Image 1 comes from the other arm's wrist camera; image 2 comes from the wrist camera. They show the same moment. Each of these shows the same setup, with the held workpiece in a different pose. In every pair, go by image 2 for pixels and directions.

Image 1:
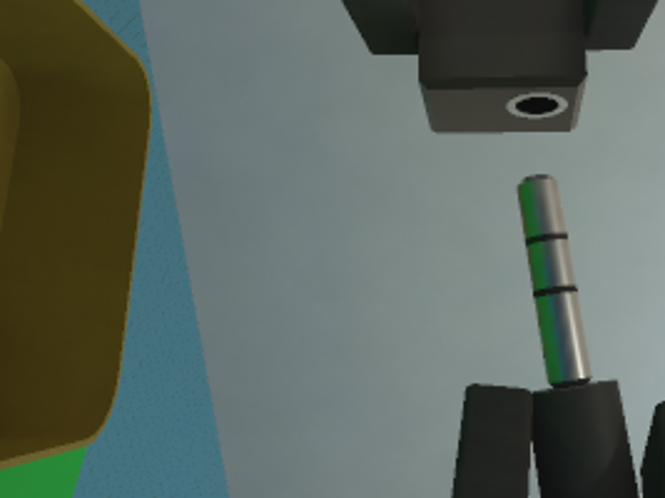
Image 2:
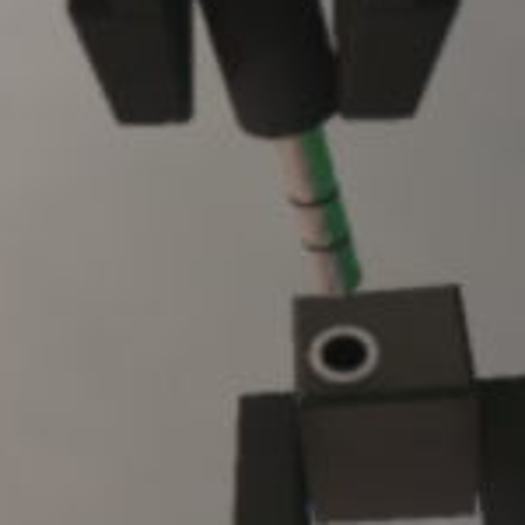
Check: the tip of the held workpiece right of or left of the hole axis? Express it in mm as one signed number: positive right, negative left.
0.5

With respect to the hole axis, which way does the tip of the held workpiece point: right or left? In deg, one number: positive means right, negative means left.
7

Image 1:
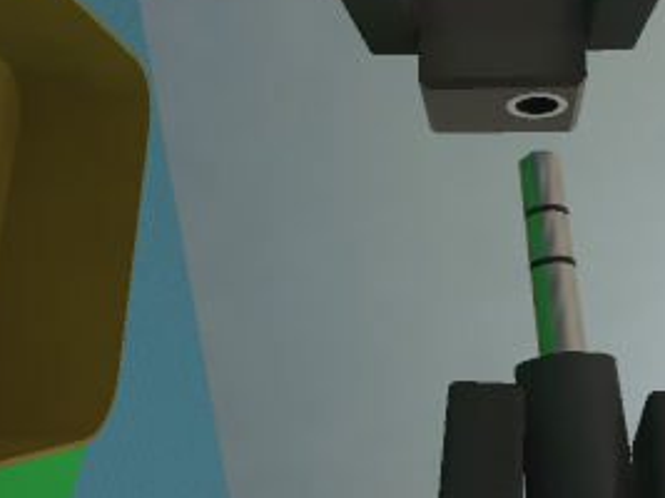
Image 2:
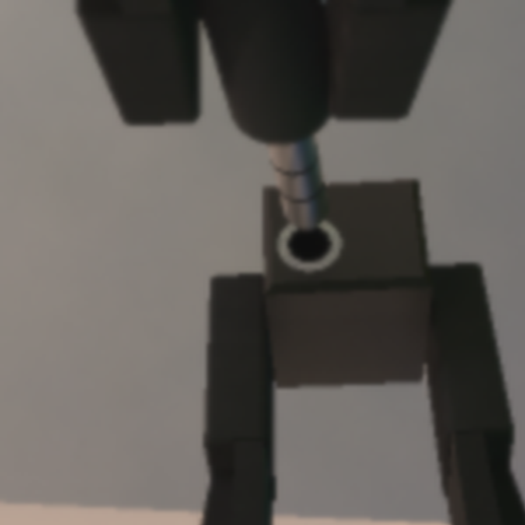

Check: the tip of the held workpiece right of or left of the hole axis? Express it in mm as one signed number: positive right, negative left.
0.0

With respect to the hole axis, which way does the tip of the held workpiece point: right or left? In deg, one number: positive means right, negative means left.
4

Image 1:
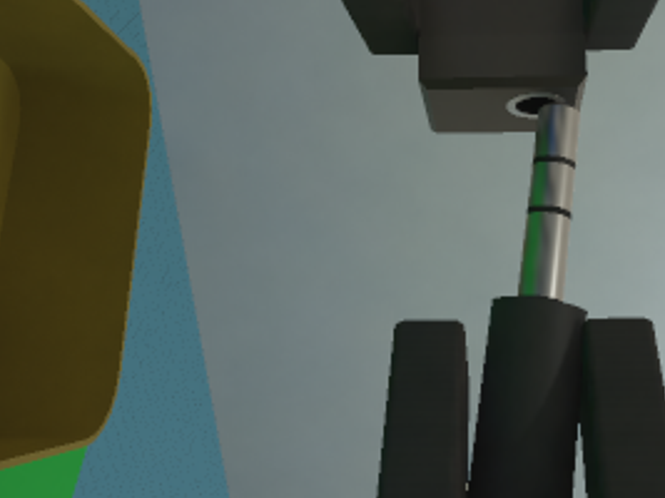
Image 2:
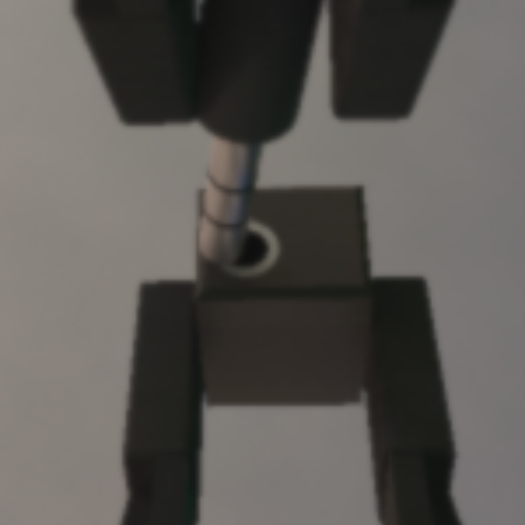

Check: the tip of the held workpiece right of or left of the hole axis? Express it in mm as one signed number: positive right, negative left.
-3.5

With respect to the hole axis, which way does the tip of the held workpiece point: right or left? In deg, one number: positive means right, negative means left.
-8

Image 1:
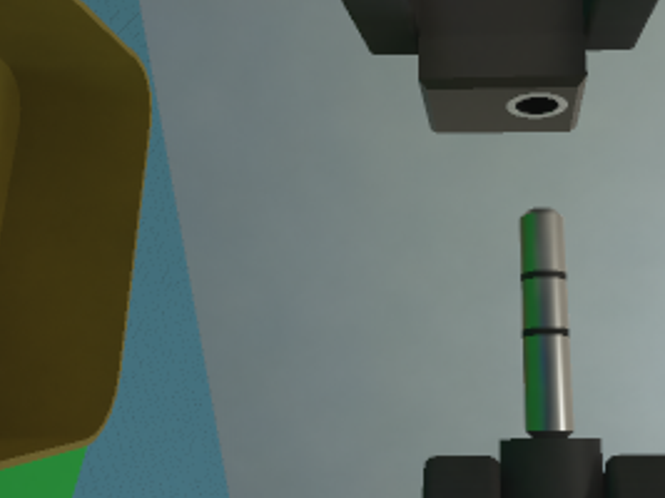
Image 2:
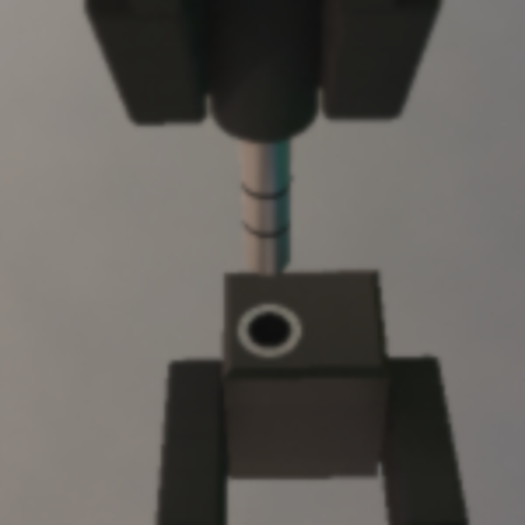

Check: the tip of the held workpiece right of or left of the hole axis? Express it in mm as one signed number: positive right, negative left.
0.0

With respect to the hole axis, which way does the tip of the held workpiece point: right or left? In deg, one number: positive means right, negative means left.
0
